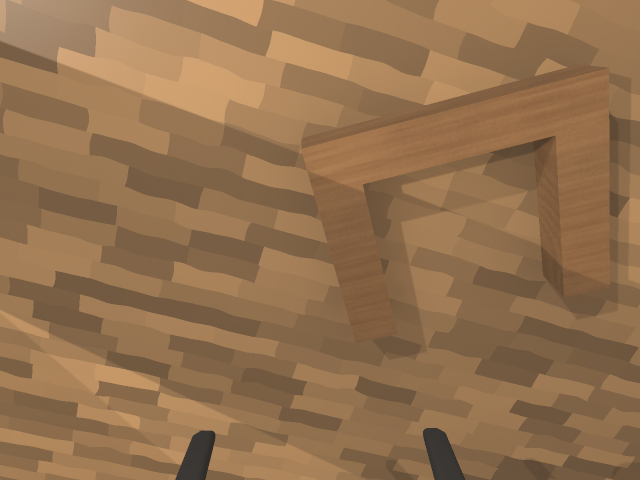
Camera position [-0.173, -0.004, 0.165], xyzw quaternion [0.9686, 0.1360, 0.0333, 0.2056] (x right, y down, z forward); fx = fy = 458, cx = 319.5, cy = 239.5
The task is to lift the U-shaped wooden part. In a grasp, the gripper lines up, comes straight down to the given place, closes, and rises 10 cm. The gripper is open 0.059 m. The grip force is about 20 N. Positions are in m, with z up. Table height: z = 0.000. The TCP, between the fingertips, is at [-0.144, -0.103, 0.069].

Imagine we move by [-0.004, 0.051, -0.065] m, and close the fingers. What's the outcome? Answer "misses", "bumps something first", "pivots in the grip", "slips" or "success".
success
